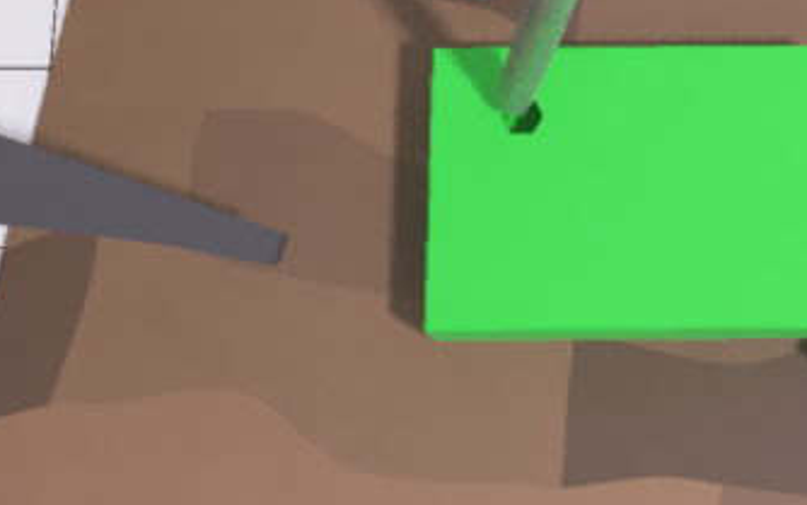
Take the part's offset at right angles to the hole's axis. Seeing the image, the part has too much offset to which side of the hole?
The left
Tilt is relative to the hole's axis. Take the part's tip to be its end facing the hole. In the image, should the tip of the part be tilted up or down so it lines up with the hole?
up
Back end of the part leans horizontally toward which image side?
Right
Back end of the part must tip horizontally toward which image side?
Left
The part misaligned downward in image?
No
